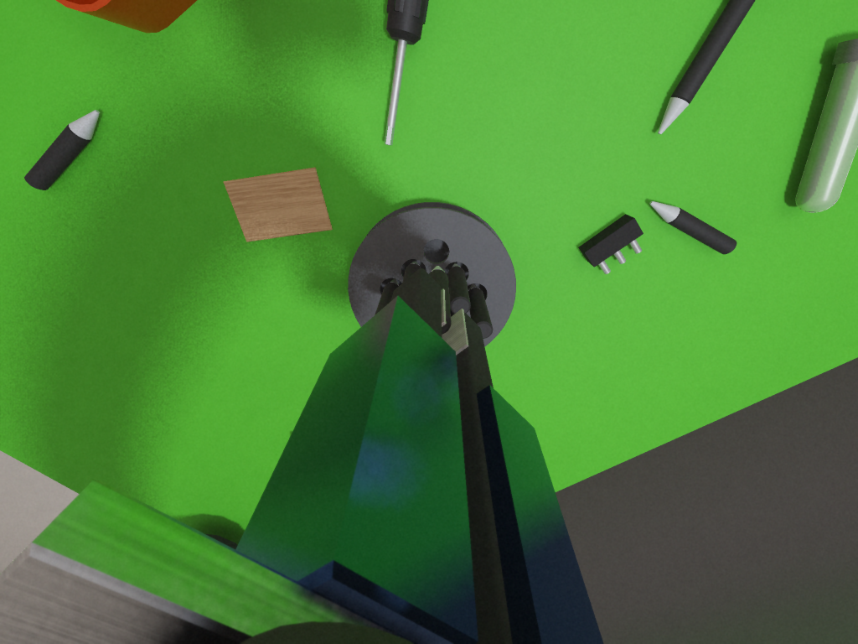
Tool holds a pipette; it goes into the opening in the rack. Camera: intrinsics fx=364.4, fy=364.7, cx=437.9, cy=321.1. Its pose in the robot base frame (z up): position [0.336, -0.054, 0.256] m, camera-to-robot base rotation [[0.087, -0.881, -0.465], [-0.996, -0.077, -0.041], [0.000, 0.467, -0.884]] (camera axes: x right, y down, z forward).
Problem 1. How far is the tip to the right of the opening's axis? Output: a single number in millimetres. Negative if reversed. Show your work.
Tip at (437, 267), opening at (436, 251)
Gap along the axis ≈ 30.7 mm
Pushed straight in, it lands at (437, 251)
Its miss has a component of 1.4 px to the right
Scale that way ≈ 1.51 px/mm
Offset = 1.4 / 1.51 = 0.9 mm
Answer: 0.9
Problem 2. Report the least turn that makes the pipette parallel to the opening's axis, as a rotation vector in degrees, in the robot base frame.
[0, 0, 0]
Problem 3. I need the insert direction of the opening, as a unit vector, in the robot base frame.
[0.00, 0.00, -1.00]
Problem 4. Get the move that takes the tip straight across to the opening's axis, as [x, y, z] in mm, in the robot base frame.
[-0.1, 0.9, 0.0]
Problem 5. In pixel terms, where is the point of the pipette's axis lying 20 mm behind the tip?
(437, 280)
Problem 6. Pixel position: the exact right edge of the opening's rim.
(449, 251)
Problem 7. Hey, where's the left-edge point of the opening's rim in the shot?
(423, 251)
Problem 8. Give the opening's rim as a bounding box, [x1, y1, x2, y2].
[423, 239, 449, 264]
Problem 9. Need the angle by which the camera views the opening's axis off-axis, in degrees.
17°
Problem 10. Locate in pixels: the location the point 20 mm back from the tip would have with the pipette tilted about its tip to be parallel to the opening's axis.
(437, 280)
